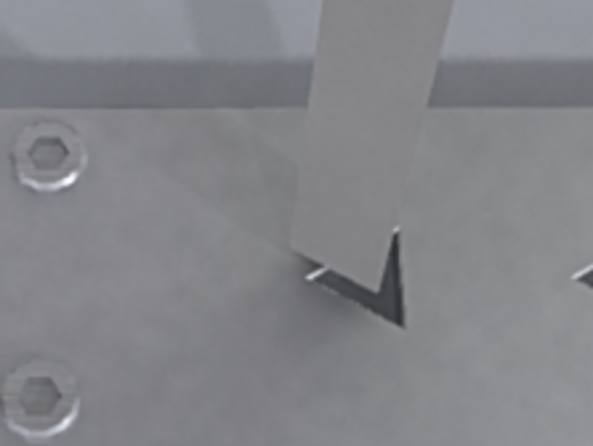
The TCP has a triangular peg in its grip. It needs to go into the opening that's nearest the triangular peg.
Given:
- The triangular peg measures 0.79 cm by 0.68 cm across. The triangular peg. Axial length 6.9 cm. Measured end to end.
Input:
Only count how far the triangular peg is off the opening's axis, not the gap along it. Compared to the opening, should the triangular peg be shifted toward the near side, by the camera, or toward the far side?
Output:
Toward the near side, 1.0 mm.

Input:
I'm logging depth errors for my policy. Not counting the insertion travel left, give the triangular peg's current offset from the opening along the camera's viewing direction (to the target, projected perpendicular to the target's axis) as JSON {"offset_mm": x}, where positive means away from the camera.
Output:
{"offset_mm": 1.0}

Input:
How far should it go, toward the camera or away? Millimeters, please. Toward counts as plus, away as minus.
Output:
+1.0 mm

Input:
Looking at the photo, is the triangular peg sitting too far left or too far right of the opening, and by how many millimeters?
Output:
Too far left, 2.4 mm

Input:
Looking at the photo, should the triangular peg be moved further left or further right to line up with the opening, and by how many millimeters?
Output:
Further right, 2.4 mm
